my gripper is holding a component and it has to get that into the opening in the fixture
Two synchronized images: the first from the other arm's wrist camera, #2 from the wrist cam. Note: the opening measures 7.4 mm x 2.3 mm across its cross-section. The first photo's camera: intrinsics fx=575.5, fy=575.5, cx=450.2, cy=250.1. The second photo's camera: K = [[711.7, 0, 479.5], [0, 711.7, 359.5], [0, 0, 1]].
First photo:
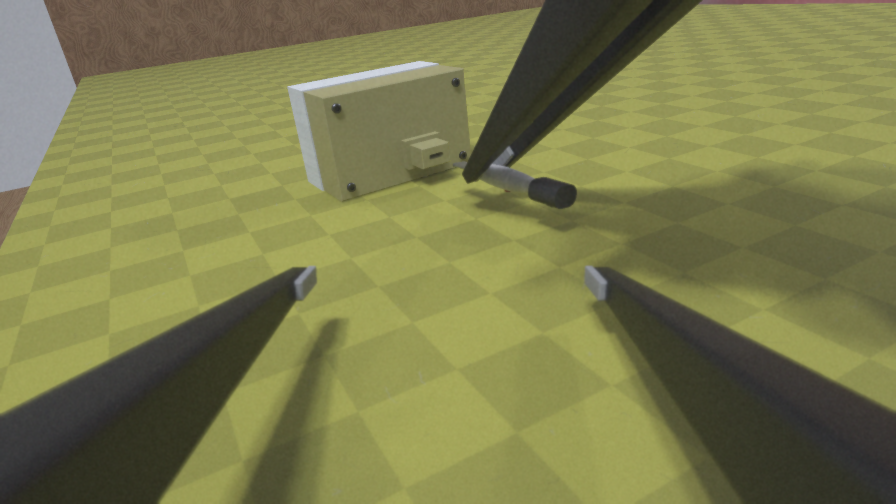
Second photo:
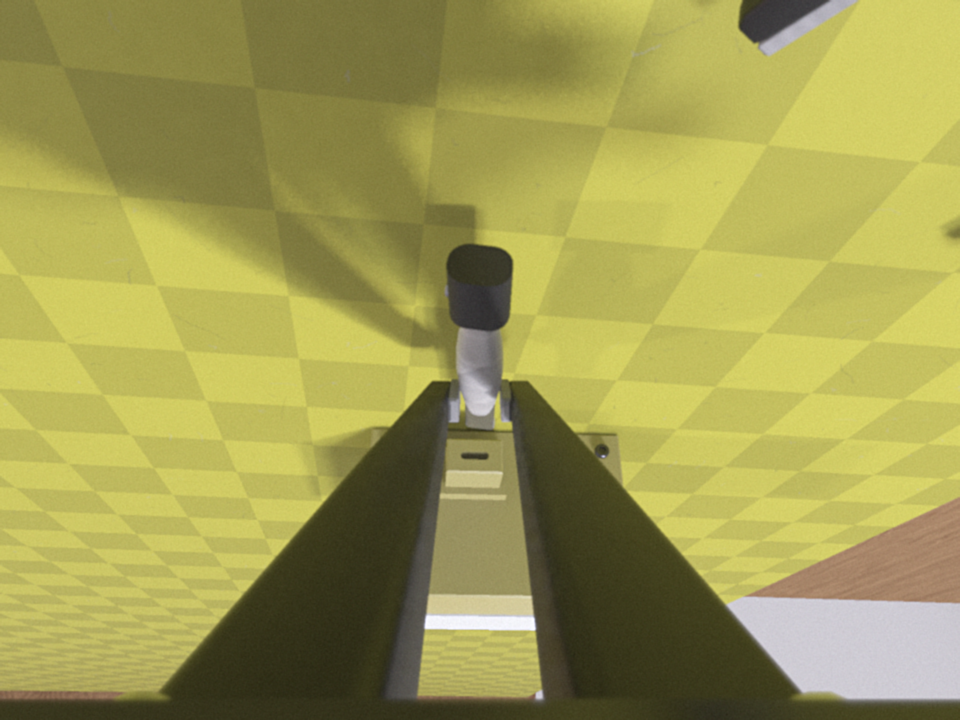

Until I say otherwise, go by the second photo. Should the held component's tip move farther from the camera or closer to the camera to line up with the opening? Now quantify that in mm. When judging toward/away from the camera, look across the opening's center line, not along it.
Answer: 0.0 mm
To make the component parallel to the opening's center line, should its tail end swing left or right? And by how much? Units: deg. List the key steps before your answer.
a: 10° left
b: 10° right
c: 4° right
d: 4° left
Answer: Tip at (479, 425)
50 mm back along its center line: (479, 305)
If it were straight, that would be at (499, 306)
The difference has a component of 19.5 px left
At about 5.68 px/mm, that's 19.5 / 5.68 = 3.4 mm
Its tail end leans asin(3.4 / 50) = 4° that way, so its tip points right
Answer: c
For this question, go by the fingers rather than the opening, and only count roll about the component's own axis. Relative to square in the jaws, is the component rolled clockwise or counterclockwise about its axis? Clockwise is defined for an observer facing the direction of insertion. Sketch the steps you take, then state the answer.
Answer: Across its tip, its midline runs from (465, 423) to (494, 427)
Square in the fingers, that would run from (465, 425) to (494, 425)
So it's rolled about 8° clockwise
Answer: clockwise
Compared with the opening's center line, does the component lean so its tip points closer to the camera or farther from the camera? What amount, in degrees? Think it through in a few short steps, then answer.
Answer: Tip at (479, 425)
50 mm back along its center line: (479, 305)
If it were straight, that would be at (499, 306)
The difference has a component of 2.7 px closer to the camera
At about 4.68 px/mm, that's 2.7 / 4.68 = 0.6 mm
Its tail end leans asin(0.6 / 50) = 1° that way, so its tip points farther from the camera
Answer: 1° farther
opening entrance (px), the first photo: (436, 155)
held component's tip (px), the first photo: (458, 164)
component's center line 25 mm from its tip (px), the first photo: (496, 175)
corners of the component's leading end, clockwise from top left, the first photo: (452, 163), (465, 161), (464, 165), (452, 166)
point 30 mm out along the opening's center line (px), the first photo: (473, 169)
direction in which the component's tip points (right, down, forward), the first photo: [-0.59, -0.30, 0.75]
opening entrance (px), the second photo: (474, 455)
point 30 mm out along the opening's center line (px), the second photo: (483, 403)
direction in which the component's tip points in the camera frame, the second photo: [0.00, 0.50, 0.87]
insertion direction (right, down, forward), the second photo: [-0.07, 0.50, 0.86]
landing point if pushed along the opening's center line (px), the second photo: (474, 455)
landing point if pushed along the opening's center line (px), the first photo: (436, 155)
